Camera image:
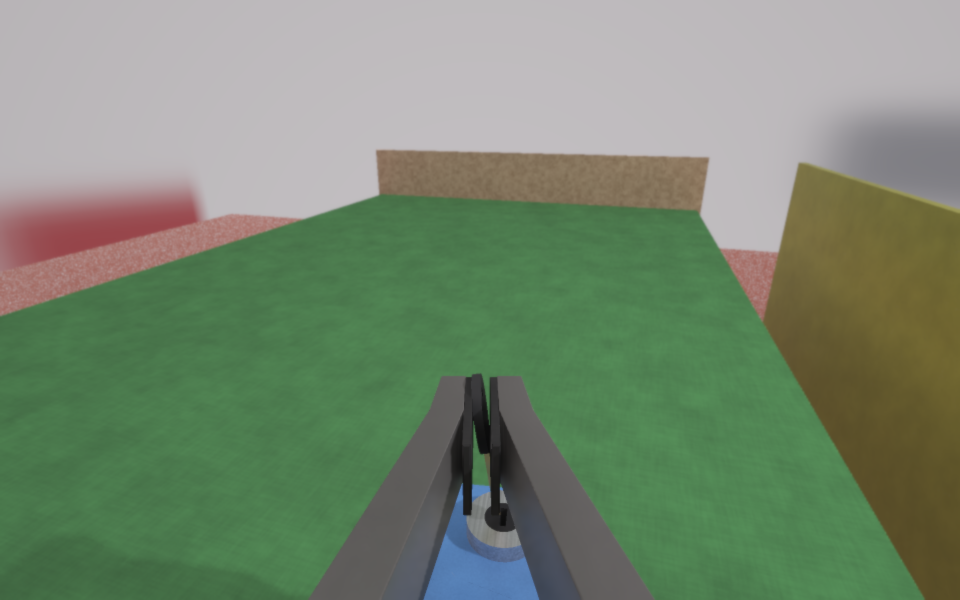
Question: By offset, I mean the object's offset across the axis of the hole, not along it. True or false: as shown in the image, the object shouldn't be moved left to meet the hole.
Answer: True

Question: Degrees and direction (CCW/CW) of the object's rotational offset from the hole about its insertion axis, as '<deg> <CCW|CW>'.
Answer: 7.6 CCW

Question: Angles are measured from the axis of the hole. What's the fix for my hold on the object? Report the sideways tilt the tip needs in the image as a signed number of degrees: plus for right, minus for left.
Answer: -7.5°

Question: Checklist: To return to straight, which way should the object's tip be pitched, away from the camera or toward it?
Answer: The tip should be pitched 3.8° toward the camera.

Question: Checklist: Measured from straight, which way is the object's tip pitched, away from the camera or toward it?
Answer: The tip is pitched 3.8° away from the camera.
